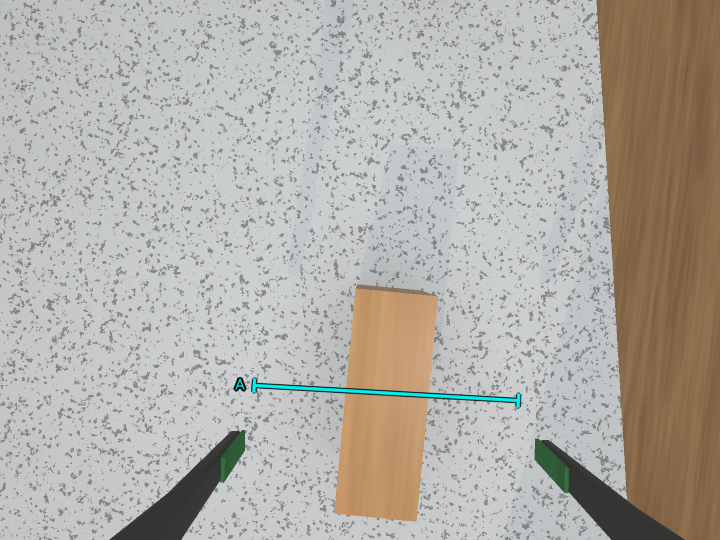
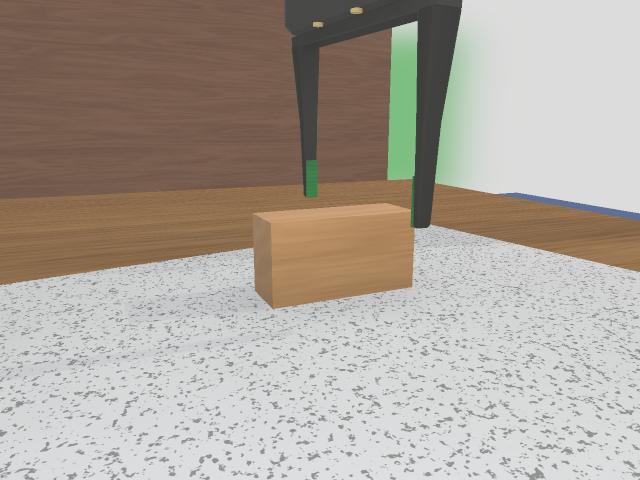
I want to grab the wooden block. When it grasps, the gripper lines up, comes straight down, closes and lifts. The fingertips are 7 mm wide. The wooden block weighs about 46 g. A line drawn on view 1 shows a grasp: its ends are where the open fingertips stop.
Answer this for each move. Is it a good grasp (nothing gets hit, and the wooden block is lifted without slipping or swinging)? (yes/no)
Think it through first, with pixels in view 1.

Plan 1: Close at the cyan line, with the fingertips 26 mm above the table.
Open fingertips: (254, 385) and (518, 400)
Way in: clear.
The fingers overlap it by 13 mm from their tips.
Width at the pads: 26 mm
Once gripped, the pads press on it head-on.
Weight: about 46 g
Center of mass: (383, 388), 1 mm horizontally from the middle of where it's gripped
The pads can hold that.
Answer: yes
